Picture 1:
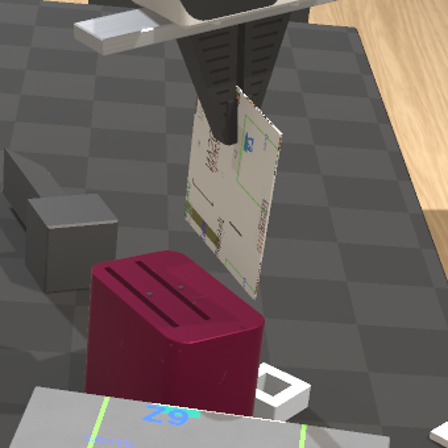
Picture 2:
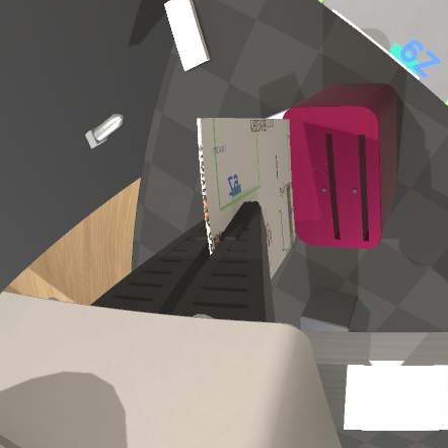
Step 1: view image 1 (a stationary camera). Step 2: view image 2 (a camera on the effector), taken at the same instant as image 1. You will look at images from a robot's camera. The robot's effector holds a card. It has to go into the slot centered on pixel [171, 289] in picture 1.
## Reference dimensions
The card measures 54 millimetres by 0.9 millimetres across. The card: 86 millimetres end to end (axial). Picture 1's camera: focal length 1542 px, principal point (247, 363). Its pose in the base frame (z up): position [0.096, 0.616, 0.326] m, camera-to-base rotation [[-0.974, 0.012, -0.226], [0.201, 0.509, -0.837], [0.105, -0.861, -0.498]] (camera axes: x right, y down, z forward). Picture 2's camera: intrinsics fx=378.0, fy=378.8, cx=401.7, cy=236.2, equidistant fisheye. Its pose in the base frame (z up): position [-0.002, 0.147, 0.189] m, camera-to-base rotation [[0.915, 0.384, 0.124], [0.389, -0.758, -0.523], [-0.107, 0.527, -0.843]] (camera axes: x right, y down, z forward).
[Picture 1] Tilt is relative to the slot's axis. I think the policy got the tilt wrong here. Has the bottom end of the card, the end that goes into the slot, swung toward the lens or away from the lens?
away

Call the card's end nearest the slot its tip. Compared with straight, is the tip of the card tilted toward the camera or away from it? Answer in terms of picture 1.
The tip is tilted 18° away from the camera.

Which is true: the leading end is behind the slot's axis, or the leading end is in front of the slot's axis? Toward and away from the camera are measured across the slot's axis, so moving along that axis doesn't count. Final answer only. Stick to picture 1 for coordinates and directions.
in front

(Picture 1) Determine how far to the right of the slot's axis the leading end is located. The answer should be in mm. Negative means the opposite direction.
18.0

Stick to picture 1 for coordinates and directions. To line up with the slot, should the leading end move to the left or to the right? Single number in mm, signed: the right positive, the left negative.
-18.0

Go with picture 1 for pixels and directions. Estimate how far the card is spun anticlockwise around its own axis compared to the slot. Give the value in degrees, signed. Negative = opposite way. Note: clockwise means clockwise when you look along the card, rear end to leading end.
1

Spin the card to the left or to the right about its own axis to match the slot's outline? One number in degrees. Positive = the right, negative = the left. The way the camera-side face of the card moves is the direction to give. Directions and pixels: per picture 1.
-1
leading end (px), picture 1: (218, 257)
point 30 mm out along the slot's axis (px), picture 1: (177, 224)
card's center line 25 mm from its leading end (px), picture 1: (224, 212)
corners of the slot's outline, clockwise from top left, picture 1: (134, 261), (140, 260), (211, 318), (205, 320)
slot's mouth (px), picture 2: (333, 190)
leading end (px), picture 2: (290, 181)
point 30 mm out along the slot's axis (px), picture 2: (314, 220)
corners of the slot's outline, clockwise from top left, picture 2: (325, 134), (331, 134), (340, 239), (334, 239)
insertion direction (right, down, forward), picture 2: [0.11, -0.53, 0.84]
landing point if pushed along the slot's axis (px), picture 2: (304, 166)
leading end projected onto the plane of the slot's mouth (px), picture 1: (214, 296)
